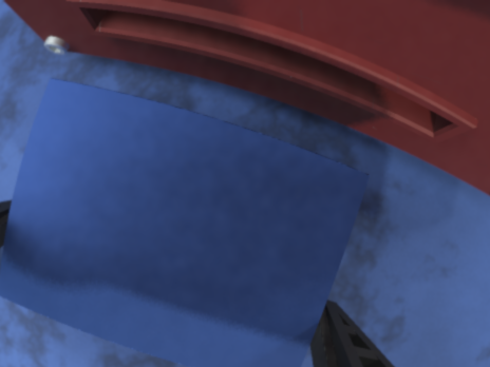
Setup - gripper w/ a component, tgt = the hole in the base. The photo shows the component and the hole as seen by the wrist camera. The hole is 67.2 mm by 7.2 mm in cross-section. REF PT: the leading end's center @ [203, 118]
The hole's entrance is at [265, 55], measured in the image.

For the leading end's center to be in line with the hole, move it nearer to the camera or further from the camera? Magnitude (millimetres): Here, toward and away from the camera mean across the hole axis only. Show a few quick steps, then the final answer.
Leading end at [203, 118], hole at [265, 55]
Gap along the axis ≈ 10.2 mm
Pushed straight in, it lands at [221, 73]
Its miss has a component of 31.7 px further from the camera
Scale that way ≈ 2.44 px/mm
Offset = 31.7 / 2.44 = 13.0 mm
=> Nearer, 13.0 mm

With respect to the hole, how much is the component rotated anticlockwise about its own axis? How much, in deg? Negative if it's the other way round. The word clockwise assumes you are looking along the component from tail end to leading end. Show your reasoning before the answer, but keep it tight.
Across its leading end, its midline runs from [57, 82] to [363, 175]
Matched to the hole, that would run from [61, 84] to [366, 175]
So it's rolled about 3° clockwise
=> -3

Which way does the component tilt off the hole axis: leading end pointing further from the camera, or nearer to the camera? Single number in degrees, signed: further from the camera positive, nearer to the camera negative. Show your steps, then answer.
Leading end at [203, 118]
30 mm back along its center line: [155, 267]
If it were straight, that would be at [153, 268]
The difference has a component of 2.0 px further from the camera
At about 0.93 px/mm, that's 2.0 / 0.93 = 2.2 mm
Its tail end leans asin(2.2 / 30) = 4° that way, so its leading end points nearer to the camera
=> -4

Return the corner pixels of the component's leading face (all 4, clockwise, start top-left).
[50, 77], [370, 174], [356, 177], [64, 87]

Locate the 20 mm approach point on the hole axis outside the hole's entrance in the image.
[224, 165]

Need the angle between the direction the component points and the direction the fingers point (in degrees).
69°
